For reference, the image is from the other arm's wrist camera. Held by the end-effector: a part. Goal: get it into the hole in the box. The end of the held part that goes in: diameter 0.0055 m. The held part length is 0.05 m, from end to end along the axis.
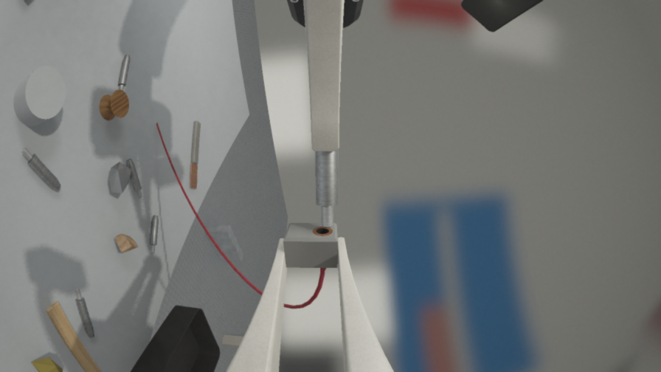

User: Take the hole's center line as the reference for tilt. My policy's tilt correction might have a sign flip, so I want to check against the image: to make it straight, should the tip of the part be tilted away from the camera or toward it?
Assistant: The tip should be tilted away from the camera.

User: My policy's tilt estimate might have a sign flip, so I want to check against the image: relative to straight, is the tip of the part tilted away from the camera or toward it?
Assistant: The tip is tilted toward the camera.

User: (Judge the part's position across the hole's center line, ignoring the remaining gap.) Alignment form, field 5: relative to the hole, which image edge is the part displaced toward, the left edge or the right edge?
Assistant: Right edge

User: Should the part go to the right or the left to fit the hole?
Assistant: It should go to the left.

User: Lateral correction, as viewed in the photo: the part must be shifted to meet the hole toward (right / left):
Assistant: Left
